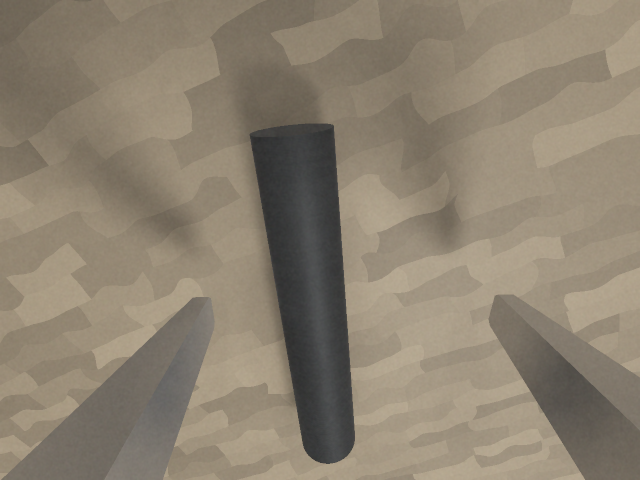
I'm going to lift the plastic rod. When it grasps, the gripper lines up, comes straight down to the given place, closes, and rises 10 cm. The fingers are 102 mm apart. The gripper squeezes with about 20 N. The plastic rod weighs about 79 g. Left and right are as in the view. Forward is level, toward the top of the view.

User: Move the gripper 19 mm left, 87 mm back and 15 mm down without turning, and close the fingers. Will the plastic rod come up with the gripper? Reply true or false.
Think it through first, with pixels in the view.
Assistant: Open fingertips: (206, 430) and (405, 427)
Their height above the table: 11 mm
Way in: clear.
The fingers overlap it by 16 mm from their tips.
Width at the pads: 26 mm
Once gripped, the pads press on it head-on.
Weight: about 79 g
Center of mass: (314, 318), 73 mm horizontally from the middle of where it's gripped
The pads can hold that.
Answer: true

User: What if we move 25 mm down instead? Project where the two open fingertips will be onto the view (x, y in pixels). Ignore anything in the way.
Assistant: (228, 273) and (463, 272)

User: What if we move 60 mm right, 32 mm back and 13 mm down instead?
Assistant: (366, 351) and (595, 348)
